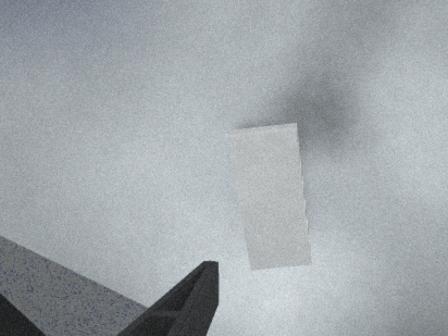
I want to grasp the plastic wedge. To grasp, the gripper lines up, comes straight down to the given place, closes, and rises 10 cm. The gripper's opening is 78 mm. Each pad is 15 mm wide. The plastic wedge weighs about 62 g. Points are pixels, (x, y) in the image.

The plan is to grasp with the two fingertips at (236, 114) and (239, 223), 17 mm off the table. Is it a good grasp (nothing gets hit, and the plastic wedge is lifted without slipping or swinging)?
No
